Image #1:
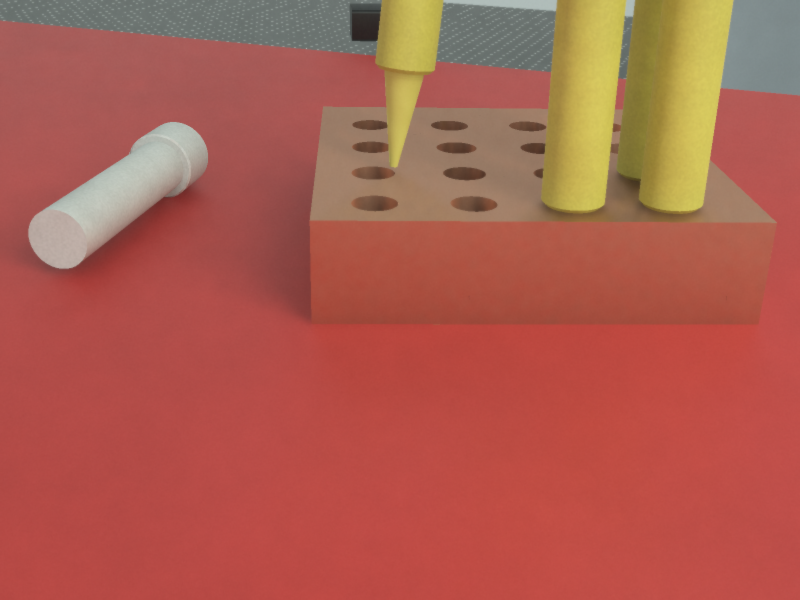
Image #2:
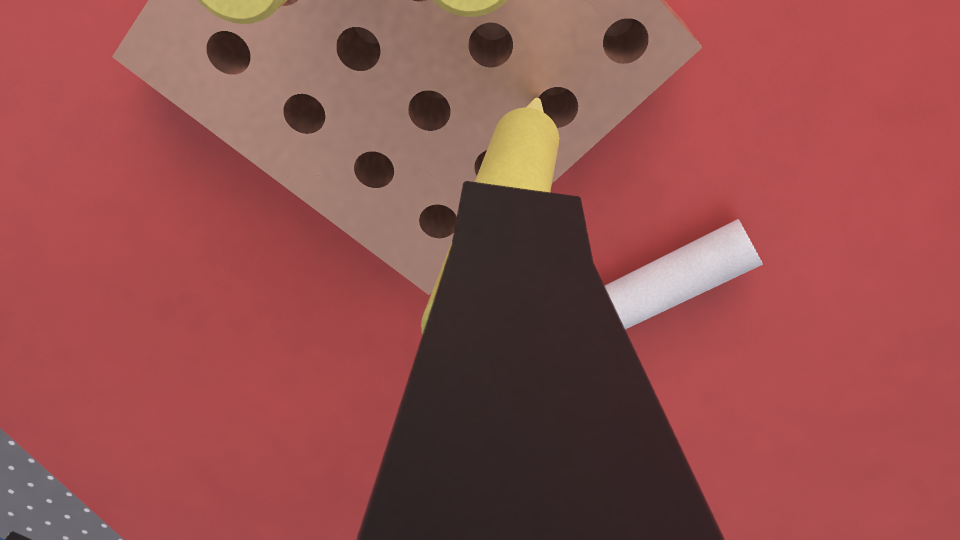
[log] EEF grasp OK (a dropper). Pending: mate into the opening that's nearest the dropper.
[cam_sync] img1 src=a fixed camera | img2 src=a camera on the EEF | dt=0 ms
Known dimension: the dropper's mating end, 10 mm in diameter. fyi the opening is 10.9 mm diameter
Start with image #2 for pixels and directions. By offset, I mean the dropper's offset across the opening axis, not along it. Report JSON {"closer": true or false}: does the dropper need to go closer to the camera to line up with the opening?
{"closer": false}
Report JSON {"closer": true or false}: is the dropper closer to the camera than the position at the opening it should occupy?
{"closer": true}
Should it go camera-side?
No.
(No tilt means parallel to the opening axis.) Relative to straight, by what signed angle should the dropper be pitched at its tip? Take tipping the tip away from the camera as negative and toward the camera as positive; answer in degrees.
+2°
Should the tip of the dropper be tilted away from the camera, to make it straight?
No
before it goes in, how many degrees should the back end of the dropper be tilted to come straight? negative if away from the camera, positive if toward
-2°
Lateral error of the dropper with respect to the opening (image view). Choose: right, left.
Left
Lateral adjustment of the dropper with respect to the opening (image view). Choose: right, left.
Right
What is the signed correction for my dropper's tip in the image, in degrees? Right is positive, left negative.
-7°
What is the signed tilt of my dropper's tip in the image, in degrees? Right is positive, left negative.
7°
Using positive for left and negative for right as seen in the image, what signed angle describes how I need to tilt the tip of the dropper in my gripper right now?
7°
